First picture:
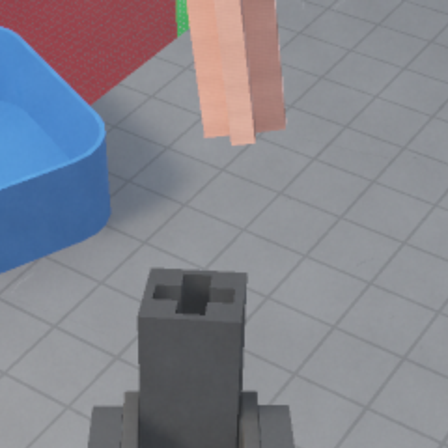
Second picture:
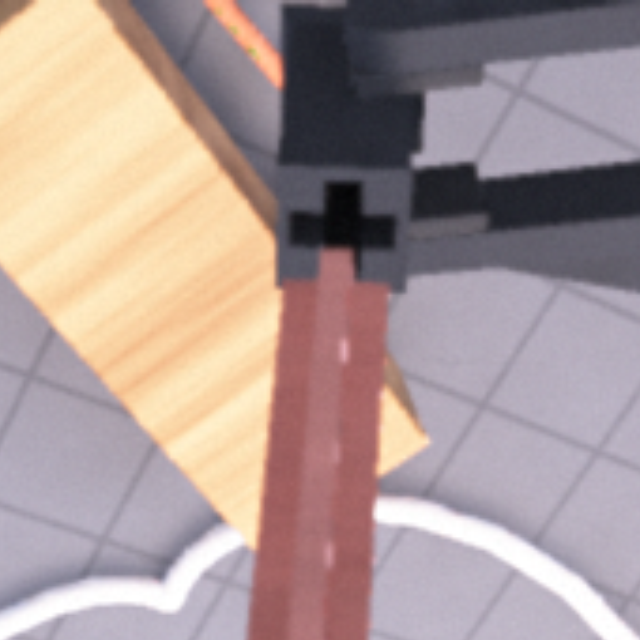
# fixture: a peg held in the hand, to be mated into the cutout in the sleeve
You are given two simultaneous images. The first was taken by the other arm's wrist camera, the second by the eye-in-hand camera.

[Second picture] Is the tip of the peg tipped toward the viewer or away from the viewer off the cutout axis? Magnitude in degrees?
toward, 8°
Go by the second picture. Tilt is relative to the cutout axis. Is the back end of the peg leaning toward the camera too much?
No
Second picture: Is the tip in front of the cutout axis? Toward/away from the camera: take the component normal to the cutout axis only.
yes
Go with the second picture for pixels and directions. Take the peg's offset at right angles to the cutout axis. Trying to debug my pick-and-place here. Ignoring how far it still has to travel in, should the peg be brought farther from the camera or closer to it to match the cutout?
Farther
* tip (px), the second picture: (335, 294)
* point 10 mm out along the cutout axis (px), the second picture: (338, 279)
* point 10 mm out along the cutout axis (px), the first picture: (194, 227)
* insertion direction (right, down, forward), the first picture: [0.00, 0.79, 0.61]
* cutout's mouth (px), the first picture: (194, 293)
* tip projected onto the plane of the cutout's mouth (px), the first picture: (239, 296)
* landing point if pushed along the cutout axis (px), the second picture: (344, 174)
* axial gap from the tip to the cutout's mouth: 23.7 mm
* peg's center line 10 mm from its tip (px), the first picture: (236, 47)
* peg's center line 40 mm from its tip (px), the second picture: (311, 600)
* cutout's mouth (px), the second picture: (342, 231)
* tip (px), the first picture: (245, 129)
